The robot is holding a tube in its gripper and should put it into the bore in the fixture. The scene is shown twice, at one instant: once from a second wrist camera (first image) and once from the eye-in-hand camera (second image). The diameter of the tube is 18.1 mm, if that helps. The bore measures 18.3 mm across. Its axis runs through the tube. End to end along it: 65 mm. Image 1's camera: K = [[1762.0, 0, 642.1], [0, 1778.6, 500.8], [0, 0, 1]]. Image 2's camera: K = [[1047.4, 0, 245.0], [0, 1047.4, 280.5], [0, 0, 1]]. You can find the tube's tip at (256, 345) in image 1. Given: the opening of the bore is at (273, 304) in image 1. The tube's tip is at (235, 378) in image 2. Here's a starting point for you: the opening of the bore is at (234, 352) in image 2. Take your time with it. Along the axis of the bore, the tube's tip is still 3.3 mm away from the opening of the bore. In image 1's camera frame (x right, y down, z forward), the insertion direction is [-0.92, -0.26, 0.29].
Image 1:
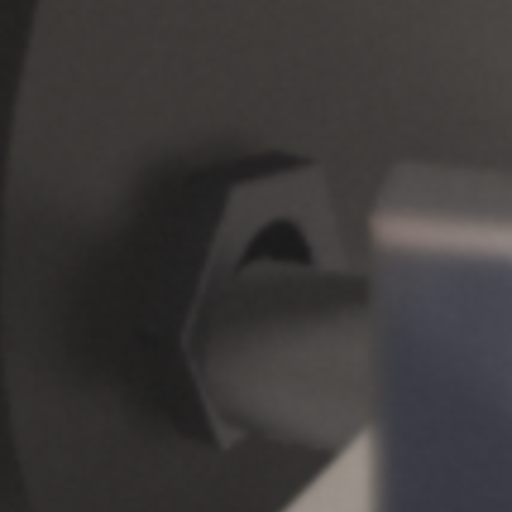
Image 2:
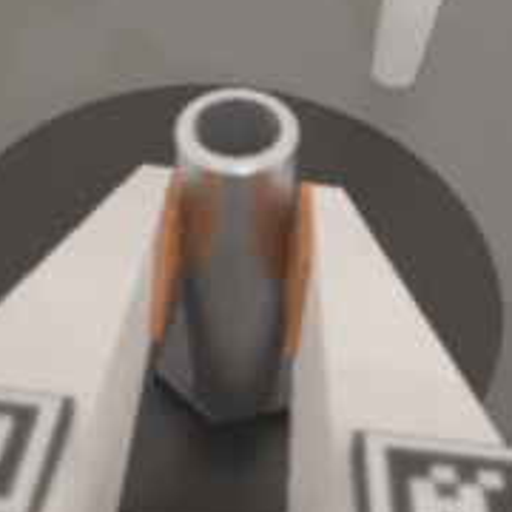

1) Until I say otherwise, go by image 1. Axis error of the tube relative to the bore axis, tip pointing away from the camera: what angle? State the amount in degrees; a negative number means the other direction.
+2

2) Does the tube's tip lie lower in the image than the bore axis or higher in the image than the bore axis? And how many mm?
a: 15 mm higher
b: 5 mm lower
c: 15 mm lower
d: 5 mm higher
b

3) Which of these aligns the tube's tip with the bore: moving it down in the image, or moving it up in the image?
up

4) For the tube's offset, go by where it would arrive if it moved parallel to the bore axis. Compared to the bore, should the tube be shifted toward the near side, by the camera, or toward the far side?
Toward the far side, 7 mm.

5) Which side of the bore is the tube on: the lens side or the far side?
the lens side

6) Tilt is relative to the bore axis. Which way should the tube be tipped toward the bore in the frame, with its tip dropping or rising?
rising
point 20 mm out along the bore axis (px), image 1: (437, 347)
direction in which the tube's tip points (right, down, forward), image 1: [-0.92, -0.19, 0.33]
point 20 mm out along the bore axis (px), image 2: (243, 290)
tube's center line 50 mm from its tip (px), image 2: (236, 197)
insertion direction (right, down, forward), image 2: [-0.09, 0.64, 0.77]
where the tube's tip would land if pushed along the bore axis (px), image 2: (233, 388)
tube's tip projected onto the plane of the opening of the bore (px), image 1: (229, 338)

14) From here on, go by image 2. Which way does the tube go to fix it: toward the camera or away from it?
Away from the camera, 9 mm.

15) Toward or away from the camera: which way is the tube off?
Toward the camera
